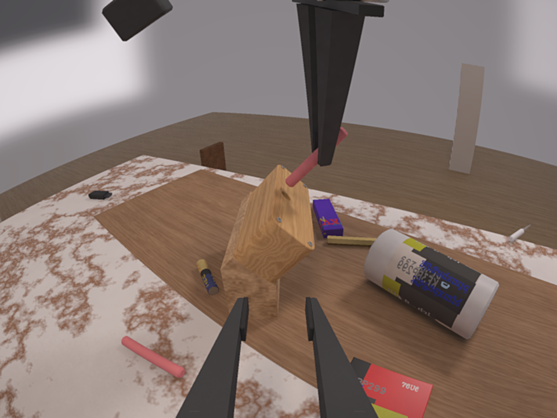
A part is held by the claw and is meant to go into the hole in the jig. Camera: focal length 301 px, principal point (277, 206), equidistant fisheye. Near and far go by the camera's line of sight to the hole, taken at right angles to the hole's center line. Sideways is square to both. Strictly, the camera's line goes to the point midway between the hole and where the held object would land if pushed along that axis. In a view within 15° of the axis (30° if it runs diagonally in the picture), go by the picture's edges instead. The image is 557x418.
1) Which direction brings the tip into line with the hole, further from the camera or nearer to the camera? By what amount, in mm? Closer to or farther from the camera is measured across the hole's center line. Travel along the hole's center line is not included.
Can't tell exactly from this view: probably between 11.0 mm nearer and 0.0 mm. I'd look again from closer, or from another side.

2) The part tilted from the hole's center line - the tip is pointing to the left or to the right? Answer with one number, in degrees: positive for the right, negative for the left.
-2

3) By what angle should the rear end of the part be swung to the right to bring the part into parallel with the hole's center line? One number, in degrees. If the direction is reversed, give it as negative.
-2

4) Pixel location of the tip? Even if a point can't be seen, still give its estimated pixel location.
(288, 184)

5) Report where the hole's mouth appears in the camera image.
(286, 195)

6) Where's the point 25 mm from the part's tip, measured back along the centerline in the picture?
(310, 162)

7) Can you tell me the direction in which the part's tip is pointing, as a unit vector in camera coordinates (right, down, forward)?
[-0.67, 0.63, 0.38]

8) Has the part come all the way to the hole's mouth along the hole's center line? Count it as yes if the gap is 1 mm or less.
No

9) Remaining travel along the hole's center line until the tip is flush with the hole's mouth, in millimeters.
6.0 mm

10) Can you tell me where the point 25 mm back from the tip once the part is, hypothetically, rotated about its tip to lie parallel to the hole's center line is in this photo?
(309, 162)

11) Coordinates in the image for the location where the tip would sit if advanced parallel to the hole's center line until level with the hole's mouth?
(283, 189)
